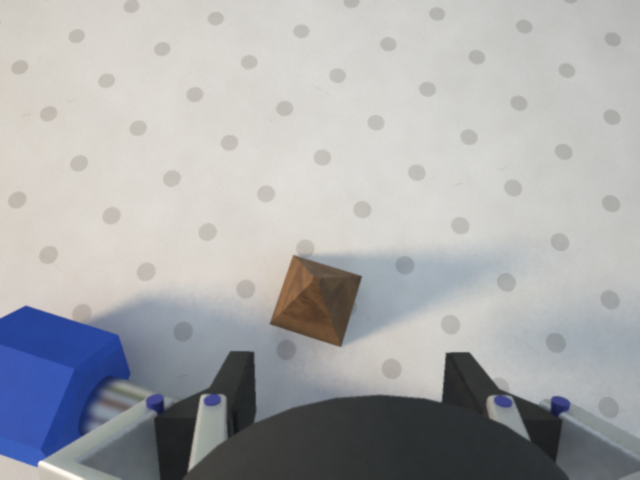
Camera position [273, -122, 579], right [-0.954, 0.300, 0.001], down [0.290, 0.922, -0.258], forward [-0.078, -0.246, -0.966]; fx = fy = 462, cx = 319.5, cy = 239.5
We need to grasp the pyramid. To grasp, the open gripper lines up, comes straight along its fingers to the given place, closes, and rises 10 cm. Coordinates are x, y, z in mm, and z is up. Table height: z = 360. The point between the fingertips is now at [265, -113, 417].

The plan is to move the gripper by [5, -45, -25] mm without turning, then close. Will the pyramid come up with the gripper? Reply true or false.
true

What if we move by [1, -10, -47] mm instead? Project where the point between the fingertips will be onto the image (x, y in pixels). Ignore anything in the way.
[333, 356]

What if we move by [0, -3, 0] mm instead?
[346, 373]
